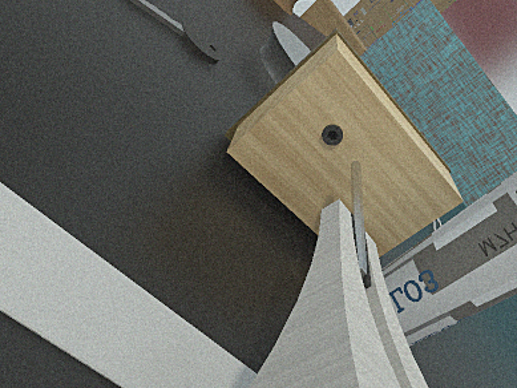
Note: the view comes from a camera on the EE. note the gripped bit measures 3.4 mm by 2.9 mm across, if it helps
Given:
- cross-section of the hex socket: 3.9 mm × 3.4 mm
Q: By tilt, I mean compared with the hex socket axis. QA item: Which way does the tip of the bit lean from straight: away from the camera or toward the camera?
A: The tip leans 1.5° toward the camera.
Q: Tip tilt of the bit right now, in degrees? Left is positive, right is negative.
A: -2.2°
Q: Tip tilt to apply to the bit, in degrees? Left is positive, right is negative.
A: +2.2°
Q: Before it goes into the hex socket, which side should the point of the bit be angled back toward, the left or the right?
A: It should be angled back toward the left.
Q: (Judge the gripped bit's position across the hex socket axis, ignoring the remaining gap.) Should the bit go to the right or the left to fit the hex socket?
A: It should go to the left.
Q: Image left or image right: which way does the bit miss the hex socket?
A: Image right
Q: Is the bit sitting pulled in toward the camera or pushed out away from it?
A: Pushed out away from the camera, 7 mm.
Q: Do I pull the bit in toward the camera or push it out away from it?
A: Pull it in toward the camera, 7 mm.
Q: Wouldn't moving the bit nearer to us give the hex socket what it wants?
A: Yes
